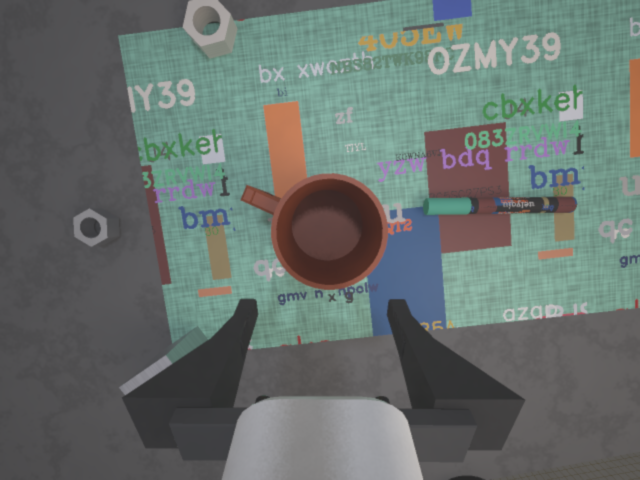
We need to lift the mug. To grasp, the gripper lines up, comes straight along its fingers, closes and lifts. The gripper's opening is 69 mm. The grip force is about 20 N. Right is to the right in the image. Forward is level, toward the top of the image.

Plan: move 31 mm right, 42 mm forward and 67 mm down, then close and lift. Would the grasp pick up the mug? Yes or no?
Yes
